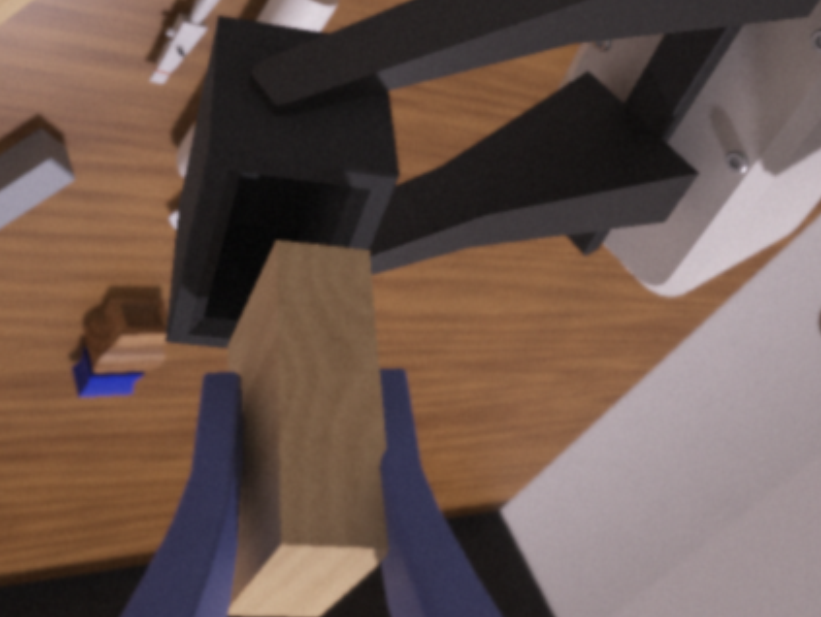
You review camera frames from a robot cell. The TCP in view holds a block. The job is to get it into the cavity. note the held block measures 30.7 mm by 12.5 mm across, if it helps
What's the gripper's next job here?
Tilt the block's rear end 8 degrees towards the camera, pivoting on its leading end. Roll it 2 degrees counterclockwise, as seen from its rear end. Shift the block 3 mm left and 2 mm towards the camera. Then push it straight in.
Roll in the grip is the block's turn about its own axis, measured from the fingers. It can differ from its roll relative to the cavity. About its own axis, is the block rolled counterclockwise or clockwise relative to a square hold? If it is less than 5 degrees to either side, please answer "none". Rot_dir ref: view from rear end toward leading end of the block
Clockwise
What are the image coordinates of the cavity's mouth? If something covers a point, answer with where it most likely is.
[272, 267]
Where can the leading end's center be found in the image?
[293, 300]
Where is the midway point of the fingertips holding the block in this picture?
[305, 401]
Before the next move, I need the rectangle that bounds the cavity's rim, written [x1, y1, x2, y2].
[202, 182, 353, 338]
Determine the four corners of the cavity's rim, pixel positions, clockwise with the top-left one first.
[240, 182], [353, 197], [299, 338], [202, 328]
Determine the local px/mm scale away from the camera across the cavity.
4.4
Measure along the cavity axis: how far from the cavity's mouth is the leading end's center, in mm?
4 mm
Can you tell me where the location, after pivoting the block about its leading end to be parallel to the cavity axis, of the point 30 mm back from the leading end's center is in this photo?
[297, 515]
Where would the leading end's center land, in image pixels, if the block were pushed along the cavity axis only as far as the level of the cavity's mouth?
[293, 275]
